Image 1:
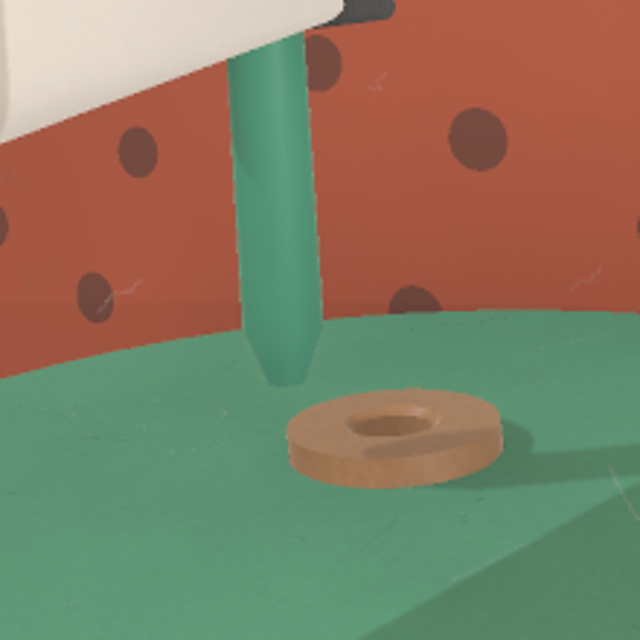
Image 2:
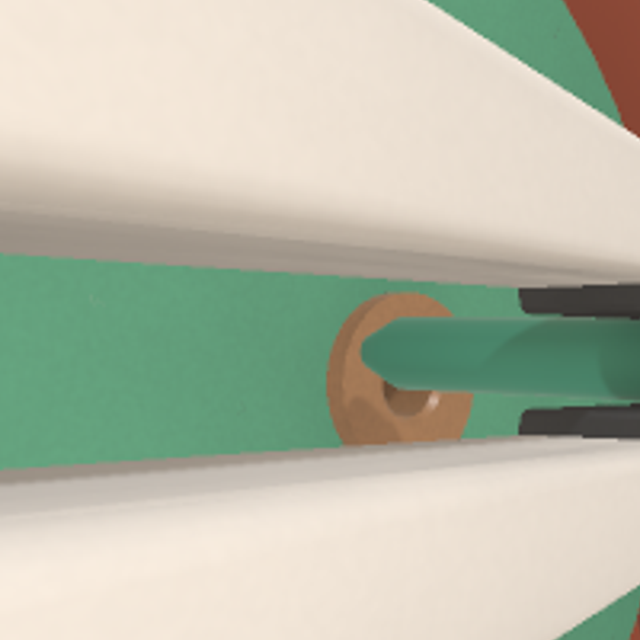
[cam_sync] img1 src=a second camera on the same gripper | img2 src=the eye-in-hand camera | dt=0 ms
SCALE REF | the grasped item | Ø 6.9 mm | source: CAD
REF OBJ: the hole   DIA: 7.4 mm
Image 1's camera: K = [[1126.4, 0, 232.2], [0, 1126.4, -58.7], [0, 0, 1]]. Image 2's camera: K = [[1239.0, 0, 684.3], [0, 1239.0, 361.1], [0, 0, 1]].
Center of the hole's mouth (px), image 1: [391, 420]
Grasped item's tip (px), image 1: [286, 381]
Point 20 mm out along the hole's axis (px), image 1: [366, 194]
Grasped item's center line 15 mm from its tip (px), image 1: [274, 198]
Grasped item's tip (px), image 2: [373, 351]
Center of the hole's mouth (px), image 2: [412, 382]
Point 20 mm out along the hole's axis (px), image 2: [561, 384]
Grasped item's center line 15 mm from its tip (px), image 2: [496, 355]
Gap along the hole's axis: 0.63 cm
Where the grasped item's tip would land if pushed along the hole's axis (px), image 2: [327, 352]
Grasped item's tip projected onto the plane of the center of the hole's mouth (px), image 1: [294, 459]
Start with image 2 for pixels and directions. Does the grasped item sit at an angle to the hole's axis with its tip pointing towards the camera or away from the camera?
Towards
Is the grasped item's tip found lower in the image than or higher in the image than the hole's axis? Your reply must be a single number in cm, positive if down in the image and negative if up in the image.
-0.31
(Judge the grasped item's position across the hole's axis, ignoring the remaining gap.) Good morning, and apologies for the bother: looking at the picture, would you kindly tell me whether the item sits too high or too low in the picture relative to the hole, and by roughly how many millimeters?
Too high, by 3.1 mm
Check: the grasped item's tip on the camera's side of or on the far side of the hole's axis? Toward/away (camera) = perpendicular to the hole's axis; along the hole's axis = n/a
Camera's side
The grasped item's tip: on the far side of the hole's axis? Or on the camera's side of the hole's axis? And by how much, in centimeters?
1.15 cm to the camera's side
